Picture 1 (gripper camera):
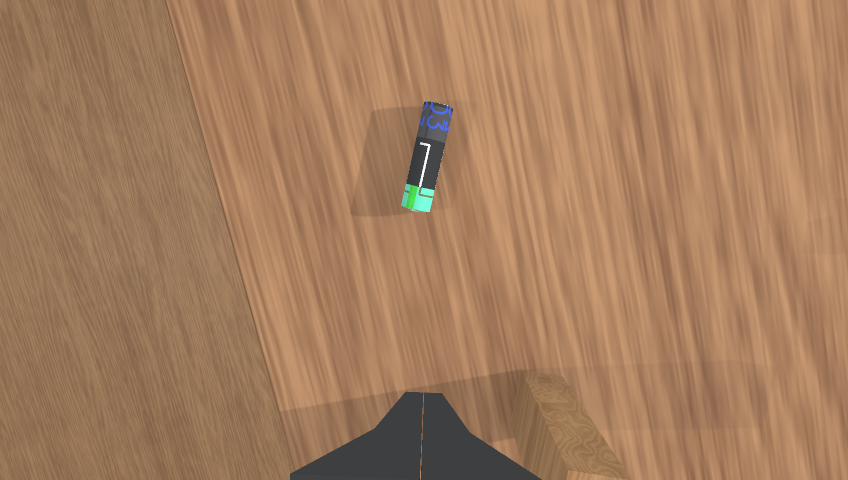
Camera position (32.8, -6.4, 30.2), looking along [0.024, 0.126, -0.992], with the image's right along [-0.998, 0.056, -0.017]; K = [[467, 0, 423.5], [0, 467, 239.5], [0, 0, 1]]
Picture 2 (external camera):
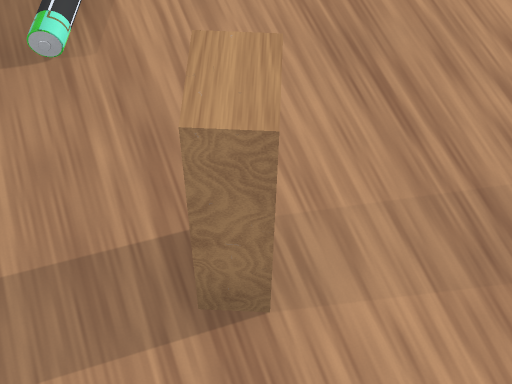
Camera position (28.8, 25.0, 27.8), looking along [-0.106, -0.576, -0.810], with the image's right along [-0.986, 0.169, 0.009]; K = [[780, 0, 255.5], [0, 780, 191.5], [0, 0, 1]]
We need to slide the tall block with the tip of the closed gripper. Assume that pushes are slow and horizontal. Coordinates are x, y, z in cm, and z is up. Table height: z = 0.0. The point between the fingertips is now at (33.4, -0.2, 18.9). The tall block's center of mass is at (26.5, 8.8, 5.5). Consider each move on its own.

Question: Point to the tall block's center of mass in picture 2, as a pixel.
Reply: (235, 187)

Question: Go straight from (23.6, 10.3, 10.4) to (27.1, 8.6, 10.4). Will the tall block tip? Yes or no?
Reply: Yes

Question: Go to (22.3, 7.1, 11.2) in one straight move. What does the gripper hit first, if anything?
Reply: Nothing
